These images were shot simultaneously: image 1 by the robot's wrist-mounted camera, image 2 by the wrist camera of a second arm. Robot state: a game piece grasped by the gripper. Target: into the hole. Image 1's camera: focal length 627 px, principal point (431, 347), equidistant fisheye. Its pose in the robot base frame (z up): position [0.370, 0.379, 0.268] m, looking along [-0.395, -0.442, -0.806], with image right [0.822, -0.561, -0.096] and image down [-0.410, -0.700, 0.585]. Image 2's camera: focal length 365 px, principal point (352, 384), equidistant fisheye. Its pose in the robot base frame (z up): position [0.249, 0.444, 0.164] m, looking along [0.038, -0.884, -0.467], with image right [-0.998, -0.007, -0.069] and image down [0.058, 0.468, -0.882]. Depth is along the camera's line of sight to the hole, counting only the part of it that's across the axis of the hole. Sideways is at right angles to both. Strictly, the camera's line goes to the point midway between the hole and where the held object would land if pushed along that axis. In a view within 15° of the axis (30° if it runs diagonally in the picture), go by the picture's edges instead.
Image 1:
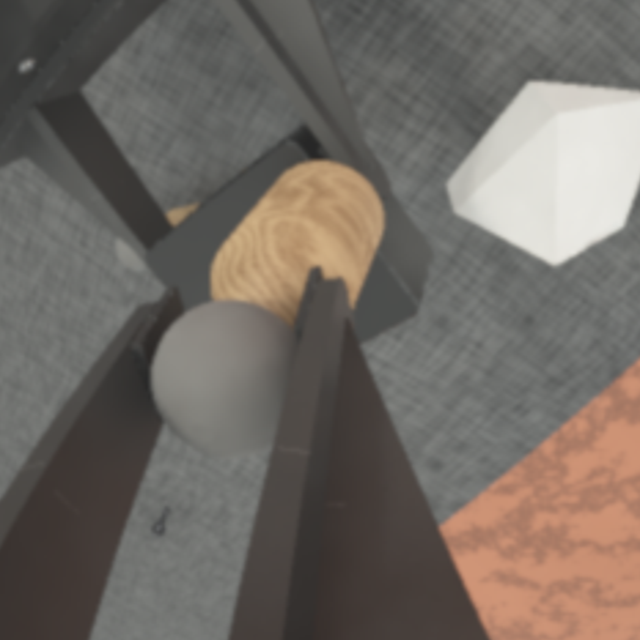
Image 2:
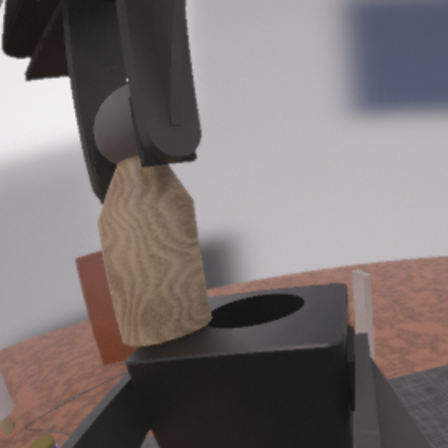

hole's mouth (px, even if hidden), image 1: (280, 296)
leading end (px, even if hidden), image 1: (325, 216)
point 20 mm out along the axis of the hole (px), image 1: (254, 338)
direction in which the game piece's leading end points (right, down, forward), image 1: [0.11, -0.59, 0.80]
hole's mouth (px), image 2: (253, 309)
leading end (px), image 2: (167, 328)
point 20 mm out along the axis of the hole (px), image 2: (242, 244)
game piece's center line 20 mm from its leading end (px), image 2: (153, 262)
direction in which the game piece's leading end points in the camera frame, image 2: [0.05, 0.88, 0.47]
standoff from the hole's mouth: 1 mm
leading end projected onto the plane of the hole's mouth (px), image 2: (167, 331)
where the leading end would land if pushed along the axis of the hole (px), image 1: (326, 214)
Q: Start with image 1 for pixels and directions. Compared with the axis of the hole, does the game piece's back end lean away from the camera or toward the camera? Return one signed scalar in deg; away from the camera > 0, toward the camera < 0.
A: 1.7
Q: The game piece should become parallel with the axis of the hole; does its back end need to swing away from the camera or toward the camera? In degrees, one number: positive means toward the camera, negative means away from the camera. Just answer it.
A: 1.7
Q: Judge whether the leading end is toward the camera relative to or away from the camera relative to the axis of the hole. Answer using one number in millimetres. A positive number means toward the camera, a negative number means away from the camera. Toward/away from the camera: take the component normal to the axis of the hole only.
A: 27
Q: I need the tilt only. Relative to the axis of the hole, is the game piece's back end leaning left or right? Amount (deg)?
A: right, 1.6°
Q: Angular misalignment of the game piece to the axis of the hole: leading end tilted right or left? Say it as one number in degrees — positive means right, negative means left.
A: -1.6
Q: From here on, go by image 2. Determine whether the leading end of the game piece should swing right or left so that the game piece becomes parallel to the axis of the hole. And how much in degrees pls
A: right, 1.8°
